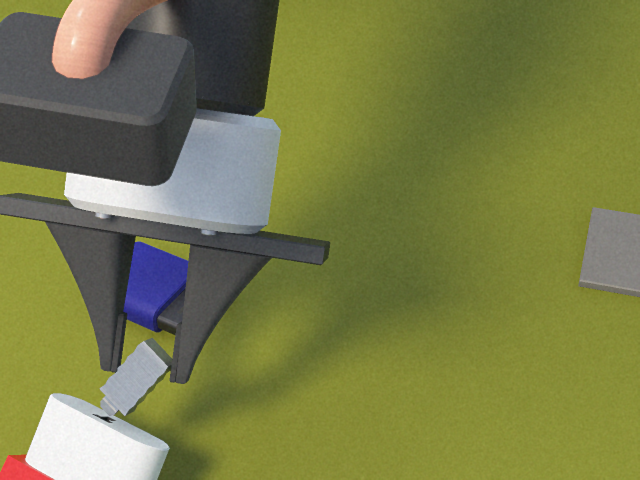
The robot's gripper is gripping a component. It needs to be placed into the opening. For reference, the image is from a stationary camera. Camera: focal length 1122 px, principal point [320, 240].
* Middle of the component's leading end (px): [107, 410]
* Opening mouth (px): [106, 418]
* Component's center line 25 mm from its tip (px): [153, 359]
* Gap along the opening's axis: 3.1 mm
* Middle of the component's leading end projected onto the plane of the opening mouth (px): [104, 418]
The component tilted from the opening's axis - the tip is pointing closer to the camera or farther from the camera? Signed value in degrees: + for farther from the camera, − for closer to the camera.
19
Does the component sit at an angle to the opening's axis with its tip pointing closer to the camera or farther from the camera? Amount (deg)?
Farther, 19°
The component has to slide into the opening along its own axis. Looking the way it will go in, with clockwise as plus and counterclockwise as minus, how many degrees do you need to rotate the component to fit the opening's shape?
+12°
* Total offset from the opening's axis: 1.3 mm
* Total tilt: 26°
